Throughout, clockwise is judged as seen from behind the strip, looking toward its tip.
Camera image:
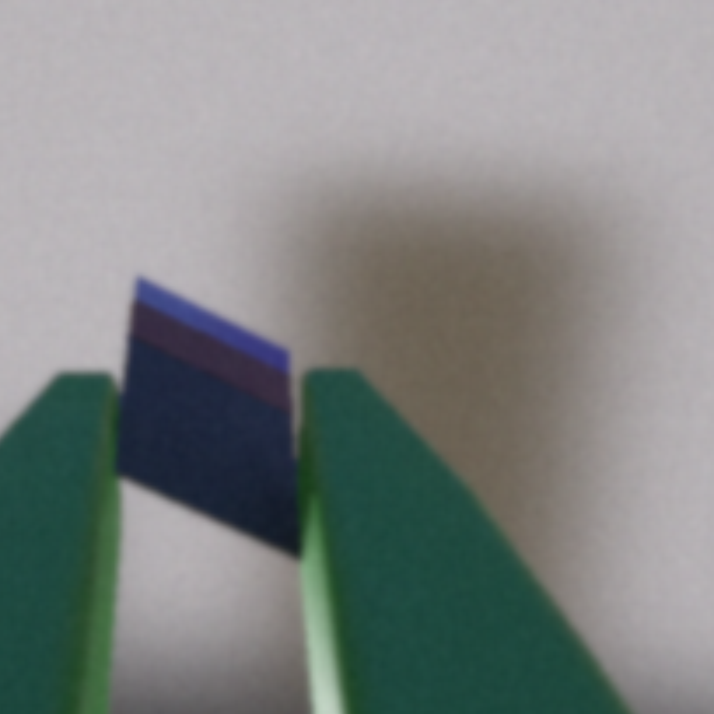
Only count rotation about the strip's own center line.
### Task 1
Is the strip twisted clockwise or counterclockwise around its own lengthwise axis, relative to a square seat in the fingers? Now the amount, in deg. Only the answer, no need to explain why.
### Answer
Clockwise, 29°
